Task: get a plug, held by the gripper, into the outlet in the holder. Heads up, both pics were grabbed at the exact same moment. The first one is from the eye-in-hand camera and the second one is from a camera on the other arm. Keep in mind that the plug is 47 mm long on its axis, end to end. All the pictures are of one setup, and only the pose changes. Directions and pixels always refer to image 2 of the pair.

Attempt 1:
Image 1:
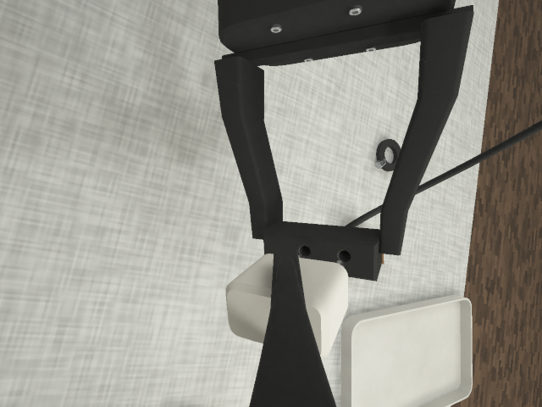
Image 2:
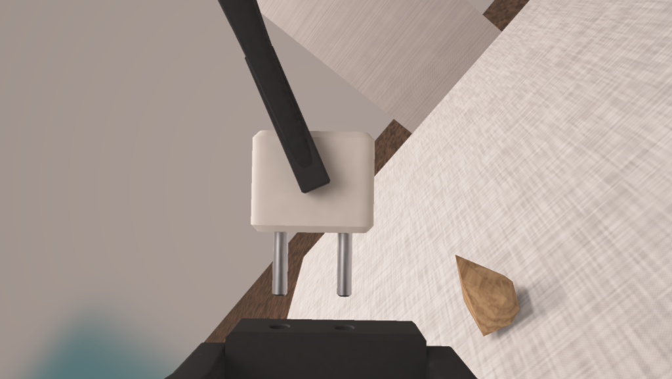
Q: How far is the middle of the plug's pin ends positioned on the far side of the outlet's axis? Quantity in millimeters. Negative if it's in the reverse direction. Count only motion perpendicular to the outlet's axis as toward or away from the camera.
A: 0.0
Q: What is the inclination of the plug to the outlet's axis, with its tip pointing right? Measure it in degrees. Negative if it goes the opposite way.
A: 0
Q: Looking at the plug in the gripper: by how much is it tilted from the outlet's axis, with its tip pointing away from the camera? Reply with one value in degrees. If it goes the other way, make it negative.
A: 0
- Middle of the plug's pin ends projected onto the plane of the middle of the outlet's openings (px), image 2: (311, 326)

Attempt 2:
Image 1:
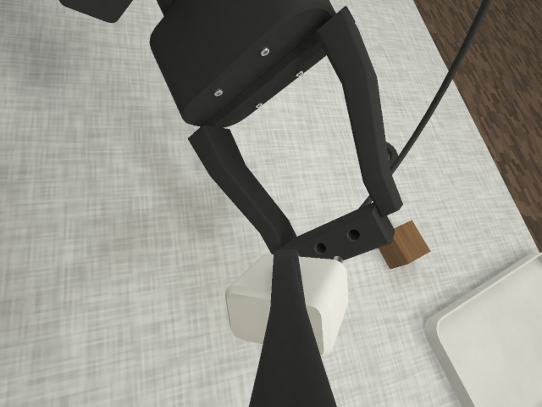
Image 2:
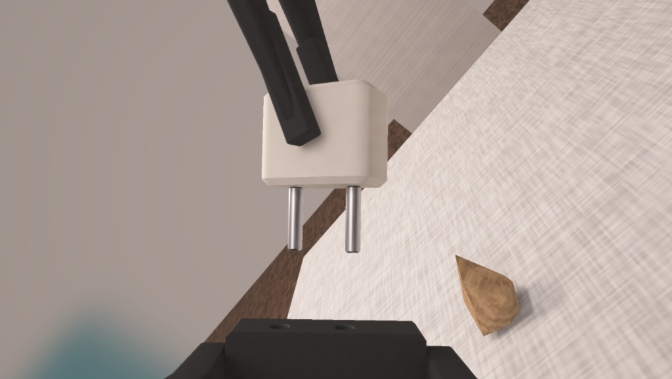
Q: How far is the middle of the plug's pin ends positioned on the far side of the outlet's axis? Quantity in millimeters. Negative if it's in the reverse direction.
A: -1.5
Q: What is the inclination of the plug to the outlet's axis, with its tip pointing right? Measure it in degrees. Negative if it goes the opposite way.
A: 0
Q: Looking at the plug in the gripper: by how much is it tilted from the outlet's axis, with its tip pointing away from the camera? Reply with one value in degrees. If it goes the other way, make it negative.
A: -3
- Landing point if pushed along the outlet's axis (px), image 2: (321, 328)

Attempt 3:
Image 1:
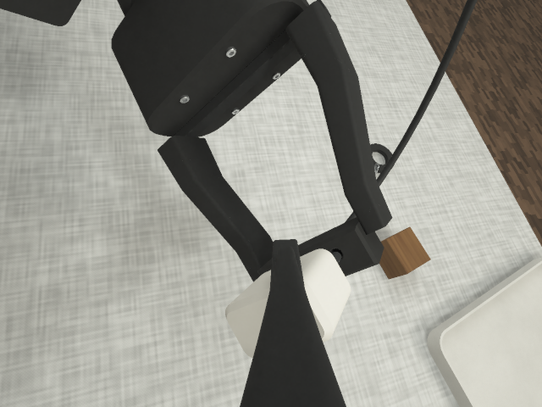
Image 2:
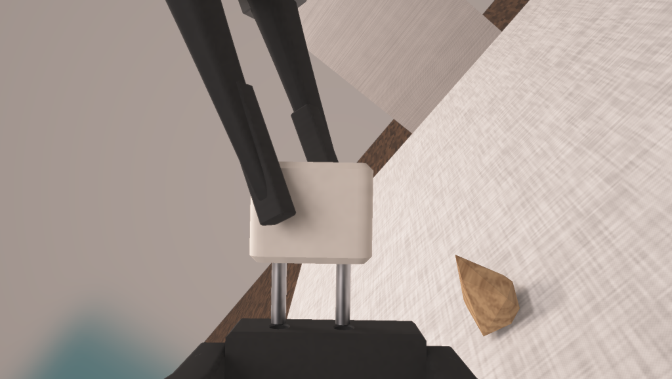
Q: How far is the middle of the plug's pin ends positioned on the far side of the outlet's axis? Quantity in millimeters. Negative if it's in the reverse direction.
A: 0.4
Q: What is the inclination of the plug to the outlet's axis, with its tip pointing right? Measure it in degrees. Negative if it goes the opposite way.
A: 0
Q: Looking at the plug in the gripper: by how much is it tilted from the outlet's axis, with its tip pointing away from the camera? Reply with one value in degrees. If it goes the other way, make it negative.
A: 0
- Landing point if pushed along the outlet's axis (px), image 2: (310, 326)

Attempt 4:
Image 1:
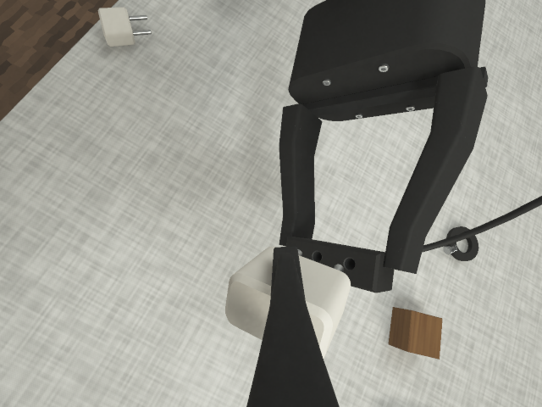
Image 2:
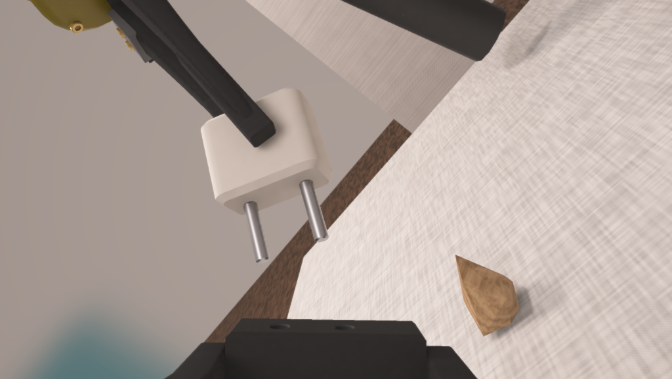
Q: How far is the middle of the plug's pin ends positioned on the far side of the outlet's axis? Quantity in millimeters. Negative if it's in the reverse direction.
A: -0.4
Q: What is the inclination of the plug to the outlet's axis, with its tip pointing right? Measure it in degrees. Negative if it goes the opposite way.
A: 16
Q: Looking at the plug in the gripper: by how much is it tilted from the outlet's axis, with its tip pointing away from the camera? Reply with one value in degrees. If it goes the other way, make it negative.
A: -21
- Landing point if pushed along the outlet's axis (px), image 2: (291, 327)

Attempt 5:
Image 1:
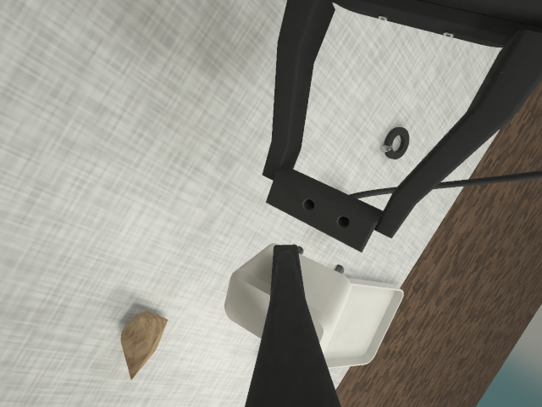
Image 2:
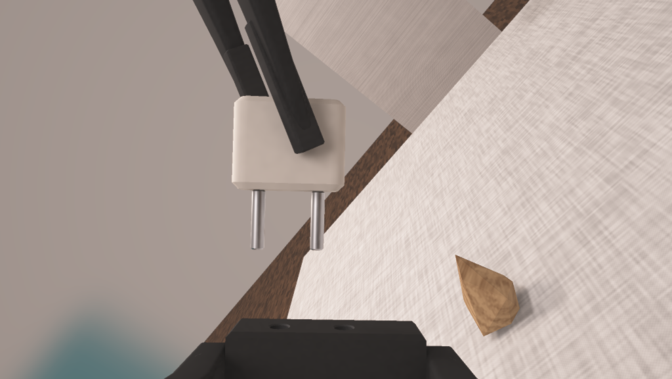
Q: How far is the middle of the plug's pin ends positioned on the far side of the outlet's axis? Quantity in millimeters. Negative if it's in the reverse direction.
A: 13.3
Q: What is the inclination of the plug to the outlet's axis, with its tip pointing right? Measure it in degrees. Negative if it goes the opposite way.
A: 0
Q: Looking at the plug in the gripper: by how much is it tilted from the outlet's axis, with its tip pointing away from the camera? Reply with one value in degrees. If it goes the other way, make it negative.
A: -1
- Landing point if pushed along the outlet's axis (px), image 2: (285, 316)
